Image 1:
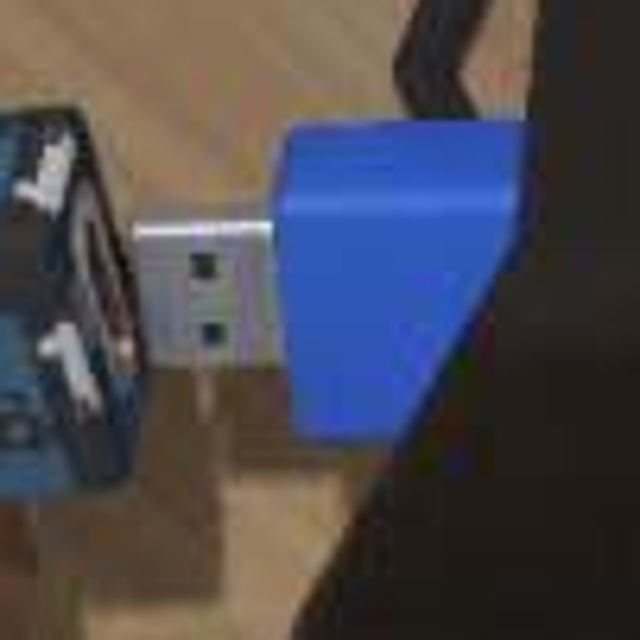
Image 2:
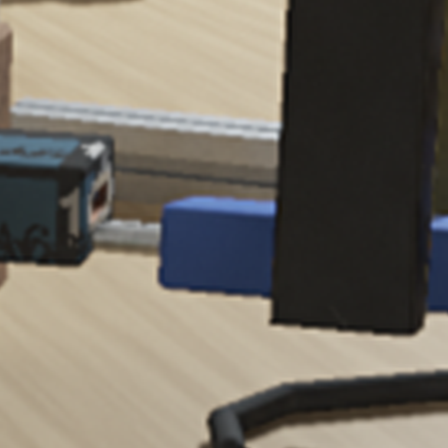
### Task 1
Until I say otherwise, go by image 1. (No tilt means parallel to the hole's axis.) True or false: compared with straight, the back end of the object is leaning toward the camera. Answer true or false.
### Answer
false
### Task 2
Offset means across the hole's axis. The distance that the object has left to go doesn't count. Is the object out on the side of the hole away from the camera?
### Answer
Yes
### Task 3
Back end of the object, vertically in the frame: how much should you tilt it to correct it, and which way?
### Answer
3°, up
